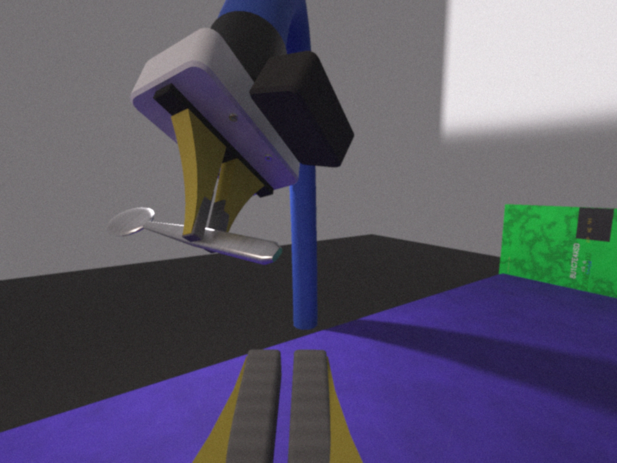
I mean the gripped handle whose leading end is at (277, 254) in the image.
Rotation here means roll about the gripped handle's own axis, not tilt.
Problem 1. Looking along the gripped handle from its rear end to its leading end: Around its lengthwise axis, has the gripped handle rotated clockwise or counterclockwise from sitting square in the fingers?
counterclockwise
